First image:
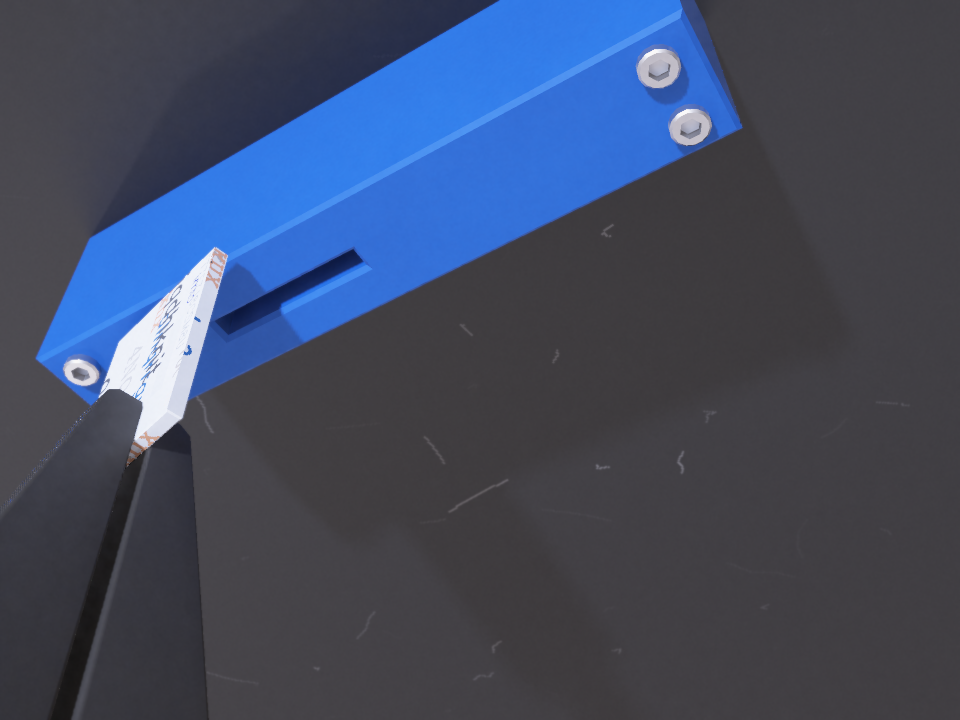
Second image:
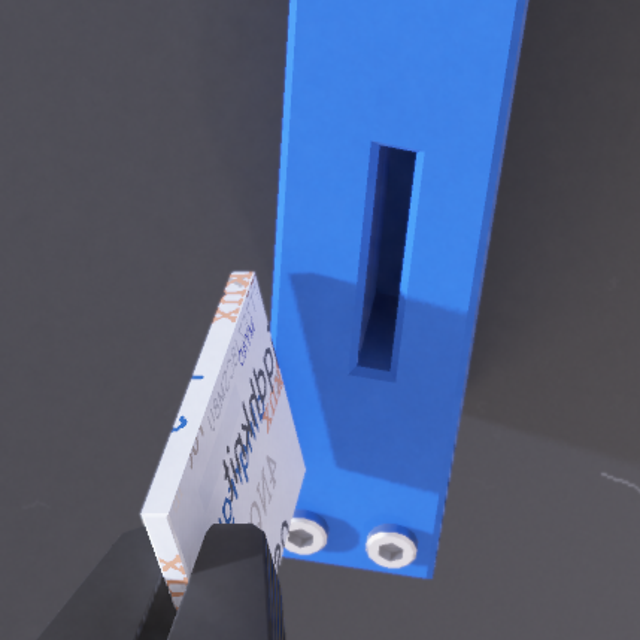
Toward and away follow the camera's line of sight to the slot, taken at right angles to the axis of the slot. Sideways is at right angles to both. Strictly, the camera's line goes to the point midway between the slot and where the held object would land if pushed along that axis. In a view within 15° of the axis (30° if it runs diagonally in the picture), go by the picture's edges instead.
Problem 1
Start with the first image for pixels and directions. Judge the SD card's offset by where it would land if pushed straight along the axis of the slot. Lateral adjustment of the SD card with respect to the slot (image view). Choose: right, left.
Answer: Right
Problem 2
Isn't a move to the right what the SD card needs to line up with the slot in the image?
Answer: Yes
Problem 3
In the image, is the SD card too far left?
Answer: Yes
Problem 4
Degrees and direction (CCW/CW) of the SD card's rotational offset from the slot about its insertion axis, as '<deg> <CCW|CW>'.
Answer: 14 CCW
